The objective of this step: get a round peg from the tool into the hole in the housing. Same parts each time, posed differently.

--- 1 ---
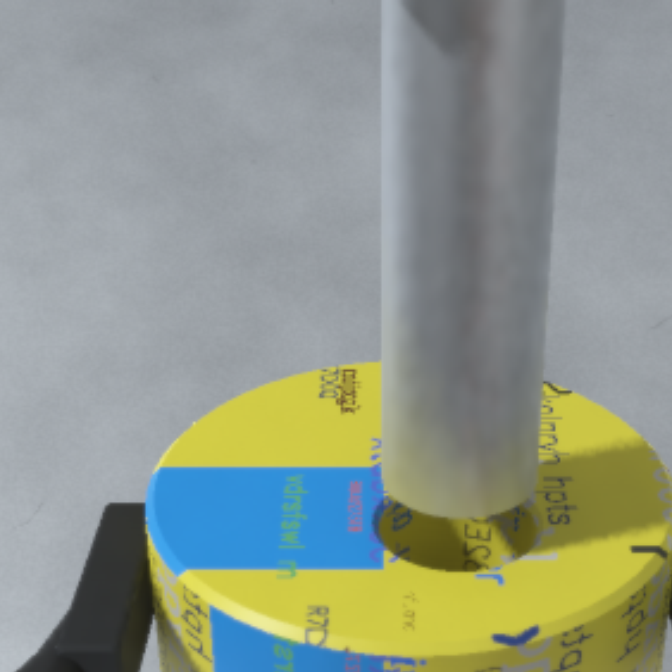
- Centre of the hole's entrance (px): x=457, y=522

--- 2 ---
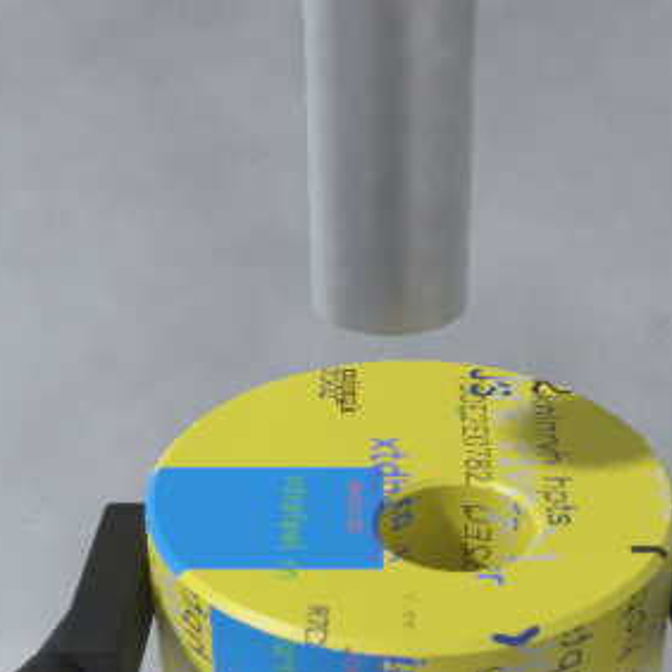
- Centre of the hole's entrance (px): x=457, y=522

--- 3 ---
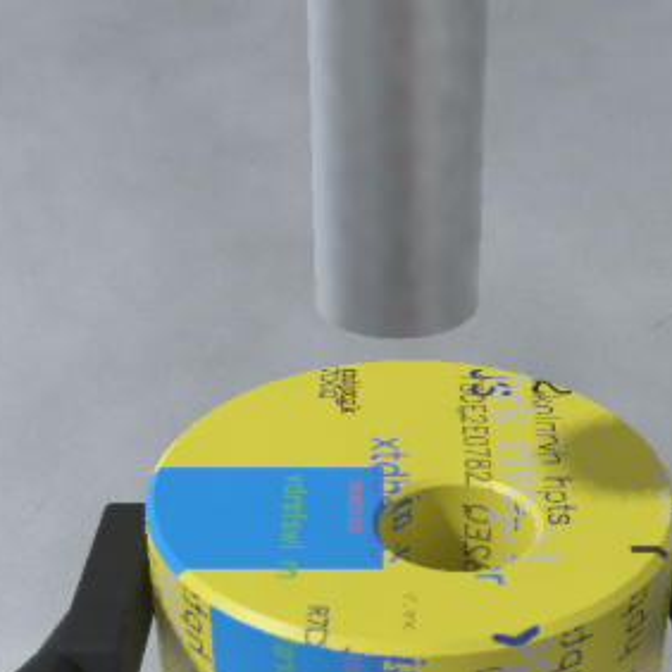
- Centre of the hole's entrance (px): x=457, y=522
